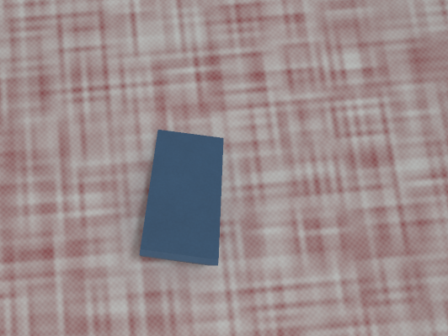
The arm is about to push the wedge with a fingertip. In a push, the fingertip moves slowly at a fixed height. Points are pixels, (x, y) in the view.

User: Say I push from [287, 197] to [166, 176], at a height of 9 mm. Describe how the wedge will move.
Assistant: It slides, and turns counterclockwise by about 55° (seen from above).
